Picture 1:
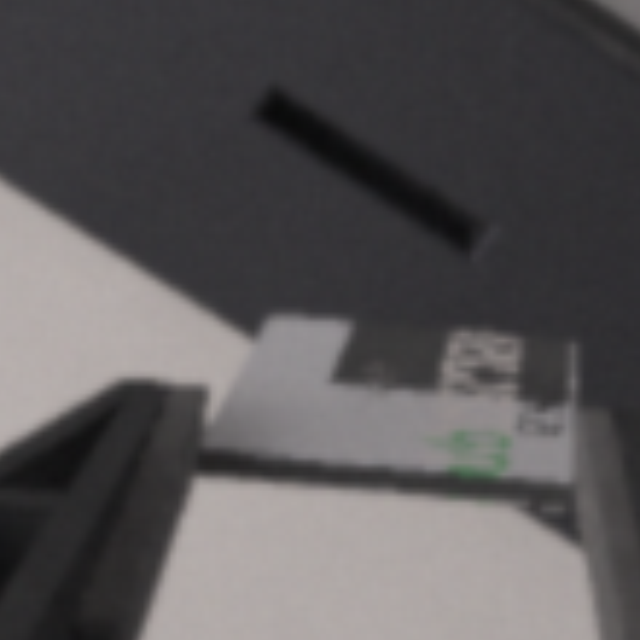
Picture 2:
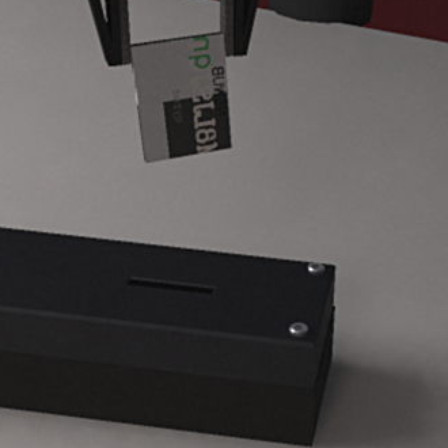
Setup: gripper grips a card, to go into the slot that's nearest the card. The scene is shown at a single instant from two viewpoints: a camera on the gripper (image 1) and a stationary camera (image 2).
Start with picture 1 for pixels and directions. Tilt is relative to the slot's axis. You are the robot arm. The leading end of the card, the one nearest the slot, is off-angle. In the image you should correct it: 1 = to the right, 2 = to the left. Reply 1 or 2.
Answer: 2
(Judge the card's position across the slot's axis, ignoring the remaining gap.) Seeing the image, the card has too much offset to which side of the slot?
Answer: The right
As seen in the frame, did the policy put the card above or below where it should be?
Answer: Below
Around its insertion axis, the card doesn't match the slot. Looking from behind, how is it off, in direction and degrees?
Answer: Counter-clockwise by 29°
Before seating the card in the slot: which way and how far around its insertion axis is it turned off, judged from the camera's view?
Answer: counterclockwise 29°
